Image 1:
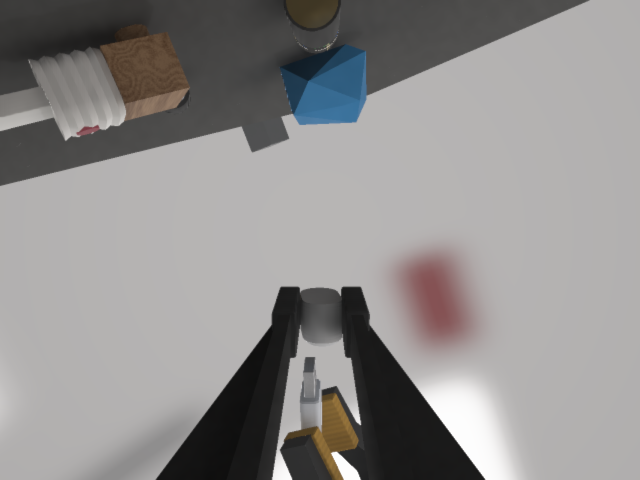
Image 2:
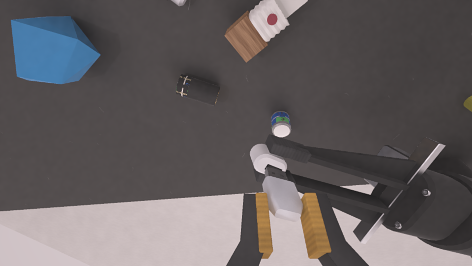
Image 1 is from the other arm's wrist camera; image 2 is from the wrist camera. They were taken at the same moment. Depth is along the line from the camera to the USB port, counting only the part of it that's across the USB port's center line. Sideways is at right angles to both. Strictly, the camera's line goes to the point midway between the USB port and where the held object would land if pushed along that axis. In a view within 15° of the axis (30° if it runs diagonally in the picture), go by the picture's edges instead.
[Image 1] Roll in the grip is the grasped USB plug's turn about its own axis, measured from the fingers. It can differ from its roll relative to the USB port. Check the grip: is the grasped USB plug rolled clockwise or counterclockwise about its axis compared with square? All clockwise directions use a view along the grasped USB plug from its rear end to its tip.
Clockwise
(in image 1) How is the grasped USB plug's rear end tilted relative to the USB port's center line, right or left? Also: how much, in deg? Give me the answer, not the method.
Right, 1.7 degrees
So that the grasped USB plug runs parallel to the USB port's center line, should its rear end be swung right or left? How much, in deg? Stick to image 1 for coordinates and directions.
Left, 1.7 degrees
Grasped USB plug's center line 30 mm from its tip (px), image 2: (285, 208)
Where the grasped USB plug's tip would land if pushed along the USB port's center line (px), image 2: (268, 160)
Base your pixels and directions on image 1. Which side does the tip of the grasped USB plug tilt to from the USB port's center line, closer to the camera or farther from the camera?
Closer
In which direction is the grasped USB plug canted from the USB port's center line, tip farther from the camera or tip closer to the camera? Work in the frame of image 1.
Closer
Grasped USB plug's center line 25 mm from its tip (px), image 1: (311, 416)
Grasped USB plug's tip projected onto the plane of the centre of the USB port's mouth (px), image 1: (309, 332)
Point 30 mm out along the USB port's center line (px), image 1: (324, 409)
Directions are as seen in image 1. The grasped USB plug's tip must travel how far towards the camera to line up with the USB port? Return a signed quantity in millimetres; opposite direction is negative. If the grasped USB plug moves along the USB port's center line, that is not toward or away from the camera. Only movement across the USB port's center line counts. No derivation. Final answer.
+6.3
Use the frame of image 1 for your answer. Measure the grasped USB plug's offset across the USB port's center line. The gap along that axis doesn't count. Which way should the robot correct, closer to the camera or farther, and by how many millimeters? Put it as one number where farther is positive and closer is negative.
-6.3 mm
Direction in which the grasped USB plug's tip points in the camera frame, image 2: [0.00, -0.41, 0.91]
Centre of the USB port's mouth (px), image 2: (273, 169)
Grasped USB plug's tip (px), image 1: (309, 363)
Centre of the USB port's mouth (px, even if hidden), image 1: (324, 338)
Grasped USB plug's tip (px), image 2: (274, 171)
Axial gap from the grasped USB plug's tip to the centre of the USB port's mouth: 13.4 mm
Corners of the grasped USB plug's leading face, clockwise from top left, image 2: (266, 166), (284, 171), (282, 177), (264, 172)
